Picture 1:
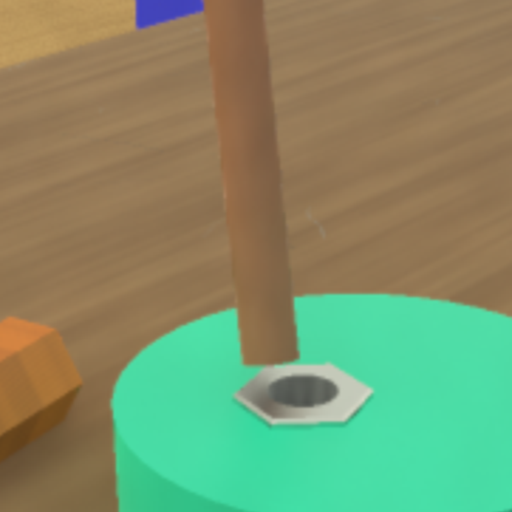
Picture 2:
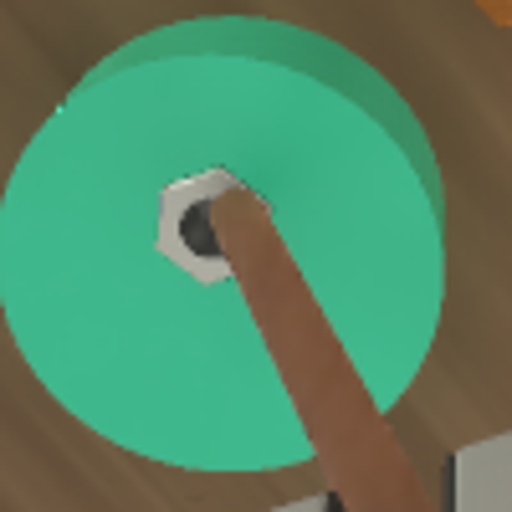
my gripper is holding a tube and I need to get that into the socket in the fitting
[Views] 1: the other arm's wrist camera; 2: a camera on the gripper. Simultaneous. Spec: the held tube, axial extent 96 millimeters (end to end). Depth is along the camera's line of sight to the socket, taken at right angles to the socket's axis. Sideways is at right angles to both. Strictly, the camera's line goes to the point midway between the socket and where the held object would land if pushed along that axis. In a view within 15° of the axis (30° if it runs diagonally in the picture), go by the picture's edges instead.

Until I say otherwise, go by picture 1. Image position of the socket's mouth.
(302, 390)

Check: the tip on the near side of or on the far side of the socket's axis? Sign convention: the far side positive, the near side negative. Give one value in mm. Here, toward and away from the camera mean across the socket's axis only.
2.8

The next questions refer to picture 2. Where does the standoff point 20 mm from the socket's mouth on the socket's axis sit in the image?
(187, 291)

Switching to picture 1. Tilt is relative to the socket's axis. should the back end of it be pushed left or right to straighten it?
right

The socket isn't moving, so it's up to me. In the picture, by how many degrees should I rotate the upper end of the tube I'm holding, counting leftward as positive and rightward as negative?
-5°

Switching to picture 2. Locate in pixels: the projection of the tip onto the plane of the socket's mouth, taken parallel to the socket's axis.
(239, 206)

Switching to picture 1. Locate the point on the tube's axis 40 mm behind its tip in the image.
(235, 25)

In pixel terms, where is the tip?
(270, 360)

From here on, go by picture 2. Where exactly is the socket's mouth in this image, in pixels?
(212, 229)

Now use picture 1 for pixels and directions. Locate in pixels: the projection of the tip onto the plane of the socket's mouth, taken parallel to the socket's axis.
(271, 380)

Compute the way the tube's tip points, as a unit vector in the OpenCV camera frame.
[0.12, 0.98, 0.16]

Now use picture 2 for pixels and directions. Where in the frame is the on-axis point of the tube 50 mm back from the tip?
(319, 377)

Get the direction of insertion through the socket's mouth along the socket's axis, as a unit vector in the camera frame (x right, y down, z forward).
[0.01, -0.52, 0.86]

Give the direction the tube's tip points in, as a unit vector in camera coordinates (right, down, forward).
[-0.28, -0.48, 0.83]

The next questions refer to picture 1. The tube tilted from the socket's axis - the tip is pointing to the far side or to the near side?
Near side

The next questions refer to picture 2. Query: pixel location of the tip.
(236, 214)

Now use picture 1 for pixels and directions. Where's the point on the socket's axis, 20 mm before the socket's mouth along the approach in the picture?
(303, 234)
